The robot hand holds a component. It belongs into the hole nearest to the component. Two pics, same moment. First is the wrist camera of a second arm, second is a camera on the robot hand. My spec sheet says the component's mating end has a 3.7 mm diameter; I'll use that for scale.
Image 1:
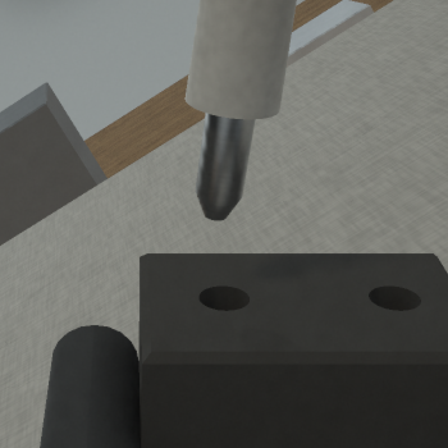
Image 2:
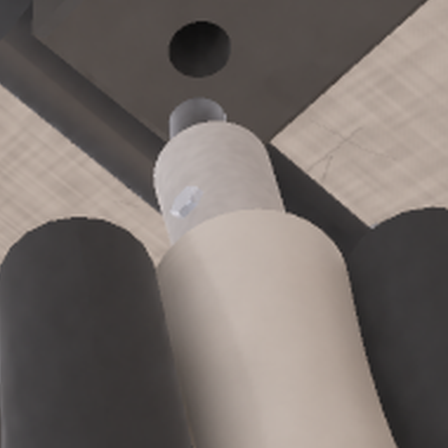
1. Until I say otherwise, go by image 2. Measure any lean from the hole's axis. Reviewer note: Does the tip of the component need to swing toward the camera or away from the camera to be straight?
The tip needs to swing 3° toward the camera.
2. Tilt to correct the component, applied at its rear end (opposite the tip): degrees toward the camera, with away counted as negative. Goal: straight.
-3°
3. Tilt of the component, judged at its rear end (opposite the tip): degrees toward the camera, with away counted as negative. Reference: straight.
3°
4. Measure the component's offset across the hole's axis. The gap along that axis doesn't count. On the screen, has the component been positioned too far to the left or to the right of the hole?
It has been positioned too far to the left.
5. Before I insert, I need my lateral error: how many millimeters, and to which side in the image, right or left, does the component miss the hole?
0.9 mm, left
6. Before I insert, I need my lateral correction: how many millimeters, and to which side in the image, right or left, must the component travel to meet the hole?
0.9 mm, right
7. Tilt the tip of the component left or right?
Right
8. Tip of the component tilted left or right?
Left
